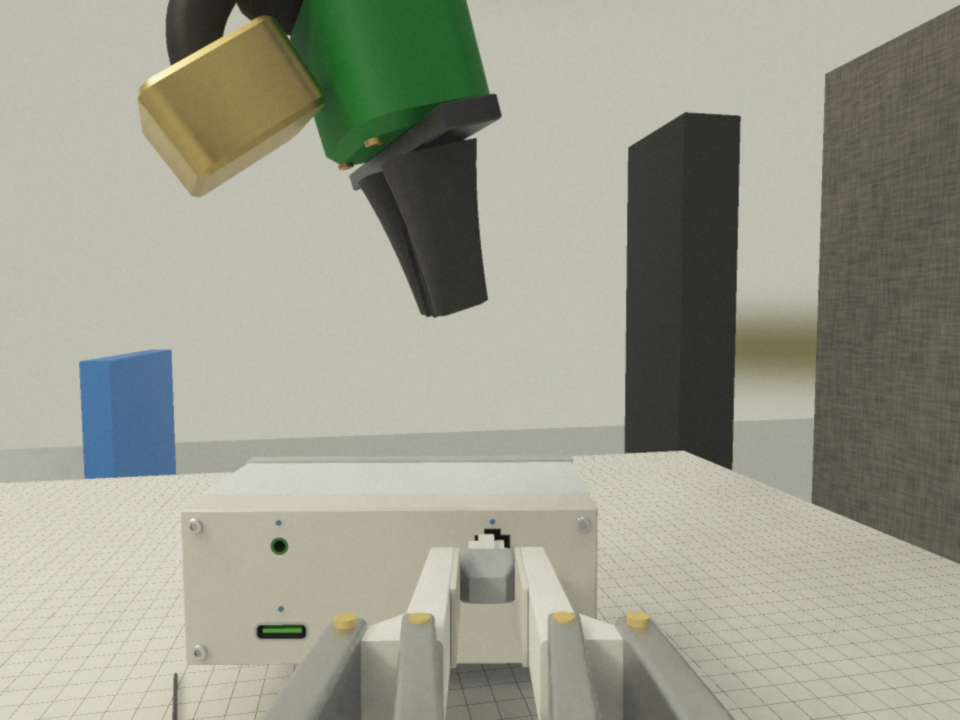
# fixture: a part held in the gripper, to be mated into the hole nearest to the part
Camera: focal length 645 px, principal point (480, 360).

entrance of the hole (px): (492, 545)
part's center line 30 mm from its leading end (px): (487, 587)
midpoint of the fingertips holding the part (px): (487, 580)
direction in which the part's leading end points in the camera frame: [0.00, -0.07, 1.00]
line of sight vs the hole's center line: 20°
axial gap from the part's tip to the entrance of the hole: 0.0105 m
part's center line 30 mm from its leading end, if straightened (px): (487, 587)
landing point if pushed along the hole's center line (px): (485, 539)

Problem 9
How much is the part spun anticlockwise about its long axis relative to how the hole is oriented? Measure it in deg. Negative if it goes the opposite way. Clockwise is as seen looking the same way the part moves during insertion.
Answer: 0

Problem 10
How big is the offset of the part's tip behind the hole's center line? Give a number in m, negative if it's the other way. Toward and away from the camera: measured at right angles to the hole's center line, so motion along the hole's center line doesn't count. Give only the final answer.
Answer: -0.0022

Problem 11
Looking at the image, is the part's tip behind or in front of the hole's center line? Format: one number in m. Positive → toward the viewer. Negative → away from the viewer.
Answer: 0.0022

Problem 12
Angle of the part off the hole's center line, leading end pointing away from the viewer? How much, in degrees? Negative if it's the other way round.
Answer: 0

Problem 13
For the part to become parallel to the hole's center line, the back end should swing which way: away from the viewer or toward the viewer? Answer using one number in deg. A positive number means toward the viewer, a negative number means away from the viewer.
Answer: 0
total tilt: 0°
